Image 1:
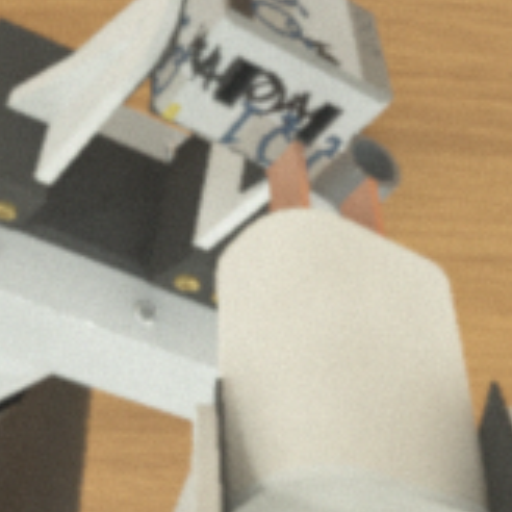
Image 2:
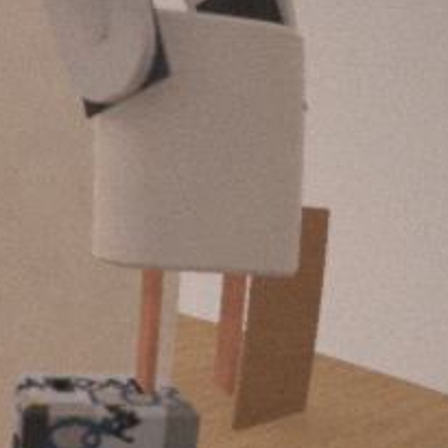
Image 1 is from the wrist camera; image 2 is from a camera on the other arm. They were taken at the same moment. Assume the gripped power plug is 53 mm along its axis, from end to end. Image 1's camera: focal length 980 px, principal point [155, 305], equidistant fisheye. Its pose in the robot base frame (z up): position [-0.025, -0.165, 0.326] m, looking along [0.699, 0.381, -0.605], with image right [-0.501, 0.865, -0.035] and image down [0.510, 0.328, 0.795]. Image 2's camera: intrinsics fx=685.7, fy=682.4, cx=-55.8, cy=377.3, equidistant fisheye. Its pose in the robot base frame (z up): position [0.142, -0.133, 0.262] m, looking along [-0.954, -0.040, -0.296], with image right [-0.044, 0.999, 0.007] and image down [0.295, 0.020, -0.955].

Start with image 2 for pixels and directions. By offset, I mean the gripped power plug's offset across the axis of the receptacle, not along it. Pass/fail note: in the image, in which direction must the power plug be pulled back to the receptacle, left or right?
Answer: Left

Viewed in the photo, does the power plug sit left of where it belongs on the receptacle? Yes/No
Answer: No
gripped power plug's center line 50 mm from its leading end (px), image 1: [358, 502]
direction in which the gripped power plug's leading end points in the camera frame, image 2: [0.00, 0.96, 0.27]
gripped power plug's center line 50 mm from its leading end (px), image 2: [200, 50]
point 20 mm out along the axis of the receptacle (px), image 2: [110, 257]
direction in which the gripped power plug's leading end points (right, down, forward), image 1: [0.03, -0.78, 0.62]
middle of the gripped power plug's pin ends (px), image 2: [184, 389]
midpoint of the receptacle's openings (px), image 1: [278, 104]
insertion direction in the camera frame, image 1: [0.03, -0.78, 0.62]
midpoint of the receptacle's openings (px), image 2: [103, 385]
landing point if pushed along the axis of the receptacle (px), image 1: [321, 167]
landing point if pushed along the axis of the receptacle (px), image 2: [183, 397]

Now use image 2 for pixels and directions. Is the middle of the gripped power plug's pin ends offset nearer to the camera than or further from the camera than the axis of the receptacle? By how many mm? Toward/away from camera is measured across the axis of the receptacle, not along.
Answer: nearer, 2.8 mm

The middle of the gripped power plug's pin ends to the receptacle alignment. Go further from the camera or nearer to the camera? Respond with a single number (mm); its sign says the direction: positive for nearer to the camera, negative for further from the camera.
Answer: -2.8
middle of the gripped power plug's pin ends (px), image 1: [322, 173]

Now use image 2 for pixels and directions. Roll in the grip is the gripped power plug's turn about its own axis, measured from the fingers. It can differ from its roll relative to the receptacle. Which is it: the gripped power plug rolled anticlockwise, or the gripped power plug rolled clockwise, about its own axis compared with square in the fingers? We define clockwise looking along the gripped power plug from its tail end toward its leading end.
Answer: clockwise
